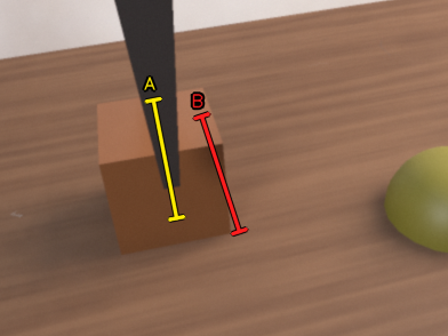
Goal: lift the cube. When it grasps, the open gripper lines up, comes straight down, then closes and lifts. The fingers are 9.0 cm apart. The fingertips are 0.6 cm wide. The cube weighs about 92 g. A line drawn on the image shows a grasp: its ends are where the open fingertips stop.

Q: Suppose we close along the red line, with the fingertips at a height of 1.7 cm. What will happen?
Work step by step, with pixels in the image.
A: Open fingertips: (201, 116) and (239, 231)
Way in: clear.
The fingers overlap it by 3.0 cm from their tips.
Width at the pads: 4.6 cm
Once gripped, the pads press on it head-on.
Weight: about 92 g
Center of mass: (163, 168), 2.3 cm horizontally from the middle of where it's gripped
The pads can hold that.
Answer: It's held firmly, and lifts cleanly.
